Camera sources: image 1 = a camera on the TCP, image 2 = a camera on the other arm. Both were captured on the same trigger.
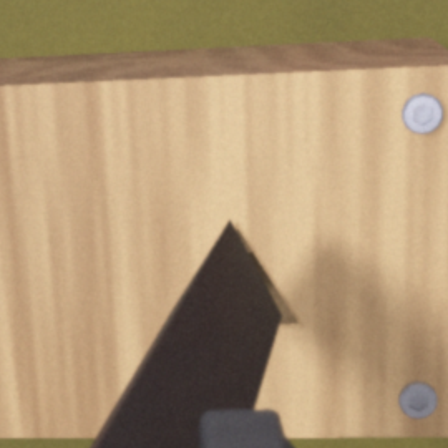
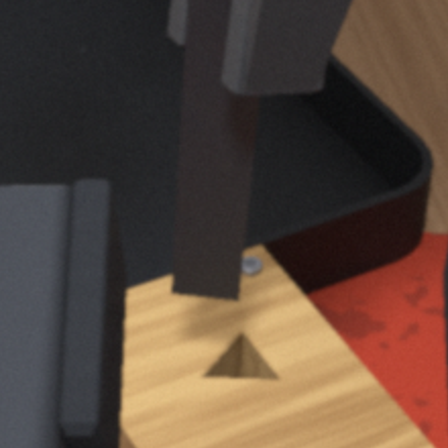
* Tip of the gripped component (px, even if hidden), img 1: (228, 279)
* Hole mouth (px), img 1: (239, 294)
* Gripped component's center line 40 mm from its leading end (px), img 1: (162, 417)
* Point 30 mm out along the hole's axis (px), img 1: (227, 373)
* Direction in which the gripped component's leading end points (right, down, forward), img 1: [0.21, -0.30, 0.93]
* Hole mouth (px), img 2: (242, 361)
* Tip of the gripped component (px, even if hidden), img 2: (206, 286)
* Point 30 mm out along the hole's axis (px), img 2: (247, 239)
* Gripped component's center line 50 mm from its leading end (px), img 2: (224, 63)
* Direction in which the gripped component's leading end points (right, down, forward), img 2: [-0.09, 0.66, 0.74]
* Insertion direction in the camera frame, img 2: [-0.05, 0.72, 0.70]
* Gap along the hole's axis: 22.3 mm
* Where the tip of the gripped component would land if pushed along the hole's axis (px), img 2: (204, 374)
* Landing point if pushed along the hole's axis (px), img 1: (237, 233)
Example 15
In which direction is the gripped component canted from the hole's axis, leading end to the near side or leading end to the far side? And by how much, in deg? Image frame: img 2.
Far side, 3.9 degrees
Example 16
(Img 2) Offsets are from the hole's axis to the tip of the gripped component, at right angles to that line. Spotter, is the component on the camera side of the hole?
Yes
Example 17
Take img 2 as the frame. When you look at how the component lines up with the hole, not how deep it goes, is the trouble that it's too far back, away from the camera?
No
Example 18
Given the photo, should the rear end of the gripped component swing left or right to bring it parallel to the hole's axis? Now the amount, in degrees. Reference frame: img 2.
Left, 2.3 degrees
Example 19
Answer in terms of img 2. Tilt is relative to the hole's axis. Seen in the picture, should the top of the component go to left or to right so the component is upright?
left
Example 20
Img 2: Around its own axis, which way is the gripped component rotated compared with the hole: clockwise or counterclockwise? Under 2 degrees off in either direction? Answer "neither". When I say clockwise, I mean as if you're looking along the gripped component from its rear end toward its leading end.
Clockwise
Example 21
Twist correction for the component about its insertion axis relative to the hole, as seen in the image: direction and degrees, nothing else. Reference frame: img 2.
counterclockwise 3.6°
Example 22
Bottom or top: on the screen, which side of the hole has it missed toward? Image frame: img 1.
top
